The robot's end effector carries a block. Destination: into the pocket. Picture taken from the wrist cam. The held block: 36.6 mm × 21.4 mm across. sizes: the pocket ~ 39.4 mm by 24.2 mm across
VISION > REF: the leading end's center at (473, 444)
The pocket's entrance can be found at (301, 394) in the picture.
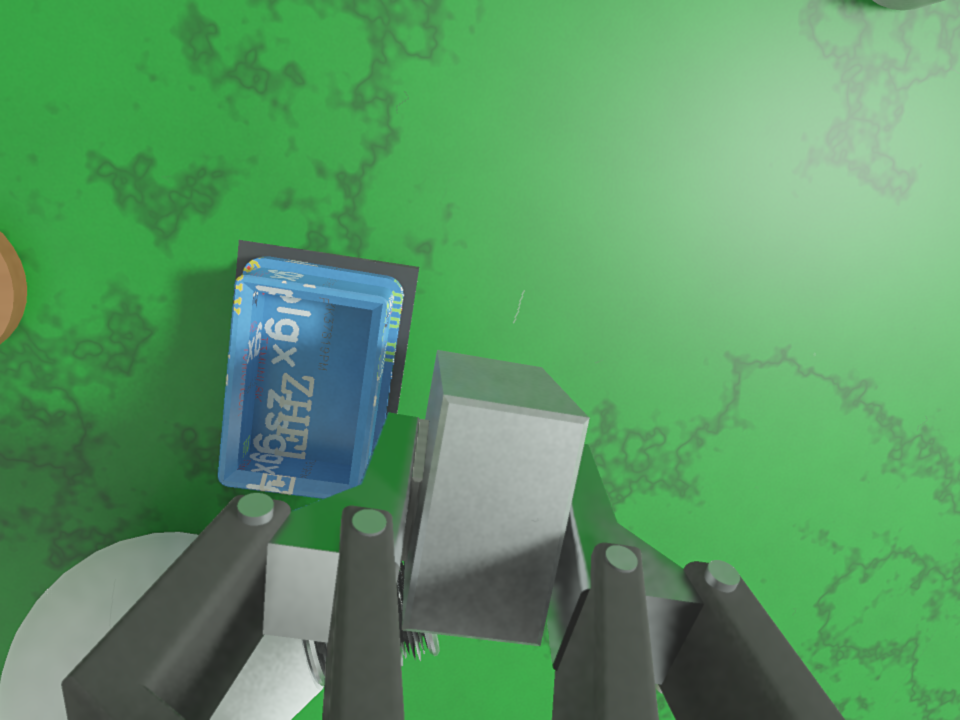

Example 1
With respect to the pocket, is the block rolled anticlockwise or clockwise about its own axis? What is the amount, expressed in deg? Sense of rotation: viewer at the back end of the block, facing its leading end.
clockwise, 1°

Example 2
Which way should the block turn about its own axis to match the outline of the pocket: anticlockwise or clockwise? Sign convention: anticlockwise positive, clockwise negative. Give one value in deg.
1

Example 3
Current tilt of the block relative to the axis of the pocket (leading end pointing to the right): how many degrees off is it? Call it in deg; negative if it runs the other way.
-1

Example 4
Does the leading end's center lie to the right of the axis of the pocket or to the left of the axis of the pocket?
right

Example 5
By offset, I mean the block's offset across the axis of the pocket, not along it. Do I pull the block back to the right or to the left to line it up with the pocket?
left

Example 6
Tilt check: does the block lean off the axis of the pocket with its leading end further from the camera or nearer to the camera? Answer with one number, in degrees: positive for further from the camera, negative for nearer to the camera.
4

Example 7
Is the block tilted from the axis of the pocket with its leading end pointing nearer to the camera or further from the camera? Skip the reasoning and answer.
further

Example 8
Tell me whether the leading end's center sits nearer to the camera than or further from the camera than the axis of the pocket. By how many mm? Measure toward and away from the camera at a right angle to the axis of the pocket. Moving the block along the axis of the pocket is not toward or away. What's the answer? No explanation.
further, 0.3 mm
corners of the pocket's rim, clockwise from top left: (250, 292), (371, 311), (347, 488), (234, 473)
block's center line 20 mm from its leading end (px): (481, 478)
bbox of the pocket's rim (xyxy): [234, 292, 371, 488]
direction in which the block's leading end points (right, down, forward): [-0.09, -0.18, 0.98]
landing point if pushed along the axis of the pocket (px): (471, 432)
